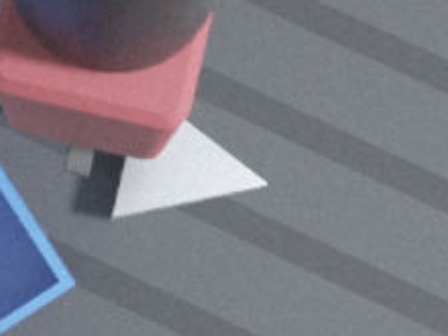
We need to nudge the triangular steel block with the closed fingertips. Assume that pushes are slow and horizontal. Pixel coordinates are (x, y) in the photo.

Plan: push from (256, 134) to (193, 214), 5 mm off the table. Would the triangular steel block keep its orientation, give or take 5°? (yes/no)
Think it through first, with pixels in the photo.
In the photo, it goes mostly down.
The center of mass is at (171, 165).
The push's line passes right of the center of mass.
Pushing down, right of the center of mass, turns it clockwise.
Answer: no
